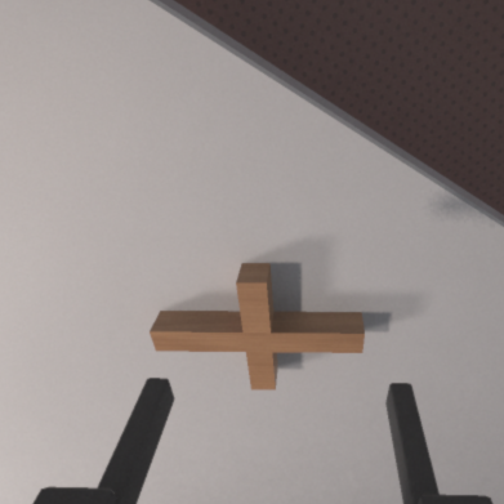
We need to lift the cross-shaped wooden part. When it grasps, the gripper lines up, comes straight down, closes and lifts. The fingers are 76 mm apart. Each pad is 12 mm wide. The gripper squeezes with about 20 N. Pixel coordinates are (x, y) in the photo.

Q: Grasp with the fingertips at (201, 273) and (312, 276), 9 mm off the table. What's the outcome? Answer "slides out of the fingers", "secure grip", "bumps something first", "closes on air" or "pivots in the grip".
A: secure grip
